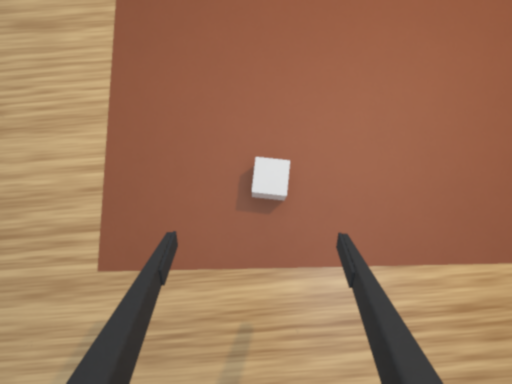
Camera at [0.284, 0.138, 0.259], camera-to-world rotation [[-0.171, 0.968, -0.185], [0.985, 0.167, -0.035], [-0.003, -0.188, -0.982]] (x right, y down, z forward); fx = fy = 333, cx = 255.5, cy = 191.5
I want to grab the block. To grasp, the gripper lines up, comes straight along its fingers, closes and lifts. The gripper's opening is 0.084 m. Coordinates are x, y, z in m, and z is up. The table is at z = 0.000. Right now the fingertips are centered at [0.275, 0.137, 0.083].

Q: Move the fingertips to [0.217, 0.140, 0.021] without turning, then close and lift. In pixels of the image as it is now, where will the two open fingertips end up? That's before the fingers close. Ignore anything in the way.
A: [218, 164] and [332, 165]

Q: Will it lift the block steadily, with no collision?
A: Yes.

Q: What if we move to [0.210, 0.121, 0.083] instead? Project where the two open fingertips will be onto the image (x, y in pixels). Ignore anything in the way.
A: [175, 118] and [324, 120]

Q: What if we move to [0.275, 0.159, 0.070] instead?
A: [221, 246] and [371, 247]

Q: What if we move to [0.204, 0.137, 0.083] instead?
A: [204, 112] and [352, 113]

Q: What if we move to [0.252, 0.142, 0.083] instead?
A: [195, 196] and [351, 198]
